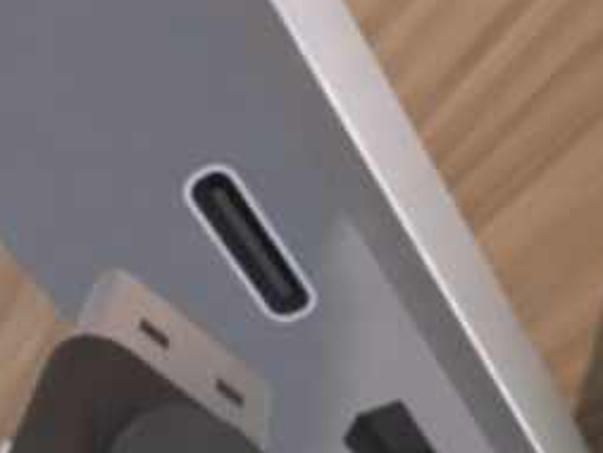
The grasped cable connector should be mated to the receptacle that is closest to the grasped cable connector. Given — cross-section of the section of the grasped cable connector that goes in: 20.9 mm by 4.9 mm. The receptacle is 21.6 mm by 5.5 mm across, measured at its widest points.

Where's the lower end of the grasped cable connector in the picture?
(183, 342)
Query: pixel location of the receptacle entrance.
(251, 247)
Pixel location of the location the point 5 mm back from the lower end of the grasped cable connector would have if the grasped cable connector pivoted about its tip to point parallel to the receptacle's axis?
(172, 373)
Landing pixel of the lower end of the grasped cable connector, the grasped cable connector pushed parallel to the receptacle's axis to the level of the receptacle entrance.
(228, 215)
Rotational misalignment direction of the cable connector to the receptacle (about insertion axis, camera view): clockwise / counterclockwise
counterclockwise
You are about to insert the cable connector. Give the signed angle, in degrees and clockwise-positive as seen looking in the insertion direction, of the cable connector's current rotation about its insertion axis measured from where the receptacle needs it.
-13°
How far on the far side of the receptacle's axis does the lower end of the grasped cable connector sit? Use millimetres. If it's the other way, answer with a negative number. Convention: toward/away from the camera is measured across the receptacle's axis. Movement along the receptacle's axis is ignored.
-3.3
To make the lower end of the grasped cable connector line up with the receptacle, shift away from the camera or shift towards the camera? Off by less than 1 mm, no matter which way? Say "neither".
away
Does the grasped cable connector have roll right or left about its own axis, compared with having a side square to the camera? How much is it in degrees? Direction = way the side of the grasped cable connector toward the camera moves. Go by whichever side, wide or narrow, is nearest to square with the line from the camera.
31 degrees right
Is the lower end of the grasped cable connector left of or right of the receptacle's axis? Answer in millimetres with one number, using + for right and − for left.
-3.8
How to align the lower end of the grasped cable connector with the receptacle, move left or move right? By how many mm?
3.8 mm right
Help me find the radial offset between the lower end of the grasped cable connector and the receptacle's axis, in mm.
5.1
